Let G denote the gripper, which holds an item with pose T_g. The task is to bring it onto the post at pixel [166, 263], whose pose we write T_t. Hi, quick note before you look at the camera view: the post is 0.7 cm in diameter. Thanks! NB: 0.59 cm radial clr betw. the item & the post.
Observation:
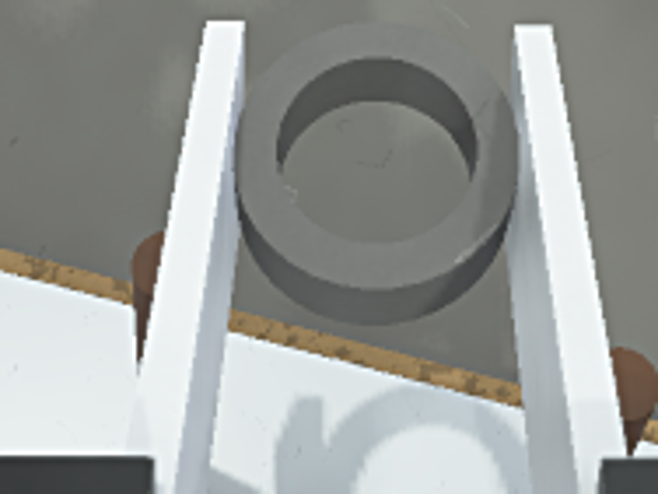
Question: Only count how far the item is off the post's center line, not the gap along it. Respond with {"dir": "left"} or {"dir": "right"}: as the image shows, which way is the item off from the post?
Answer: {"dir": "right"}
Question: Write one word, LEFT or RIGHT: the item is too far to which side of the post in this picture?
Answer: RIGHT
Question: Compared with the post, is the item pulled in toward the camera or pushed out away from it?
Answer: Pushed out
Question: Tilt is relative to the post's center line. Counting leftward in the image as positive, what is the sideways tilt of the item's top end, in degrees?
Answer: 2.8°
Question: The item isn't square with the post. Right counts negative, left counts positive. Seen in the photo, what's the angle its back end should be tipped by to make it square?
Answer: -2.8°
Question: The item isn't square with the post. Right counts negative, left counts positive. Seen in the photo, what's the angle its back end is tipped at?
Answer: 2.8°
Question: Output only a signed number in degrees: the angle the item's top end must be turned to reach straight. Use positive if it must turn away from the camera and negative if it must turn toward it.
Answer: 4.3
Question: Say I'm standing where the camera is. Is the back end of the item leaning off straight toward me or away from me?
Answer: Toward
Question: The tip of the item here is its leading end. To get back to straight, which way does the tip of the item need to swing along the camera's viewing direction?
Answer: Toward the camera
